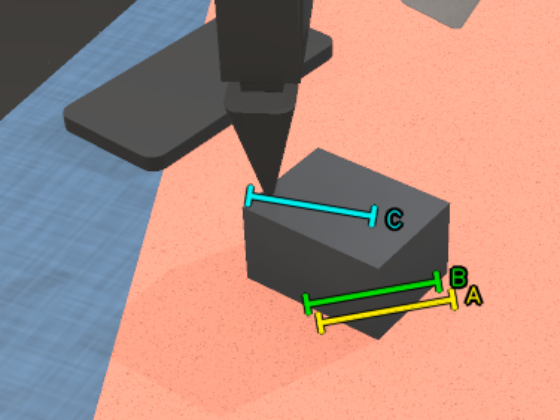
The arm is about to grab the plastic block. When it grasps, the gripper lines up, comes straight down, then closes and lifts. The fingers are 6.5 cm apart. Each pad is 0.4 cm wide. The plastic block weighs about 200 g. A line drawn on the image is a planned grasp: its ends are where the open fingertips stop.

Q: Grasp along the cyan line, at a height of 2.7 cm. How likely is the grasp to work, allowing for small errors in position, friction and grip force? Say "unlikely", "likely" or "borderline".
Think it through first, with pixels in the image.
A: Open fingertips: [249, 195] and [373, 216]
Way in: a finger hits the plastic block at [373, 189].
Answer: unlikely
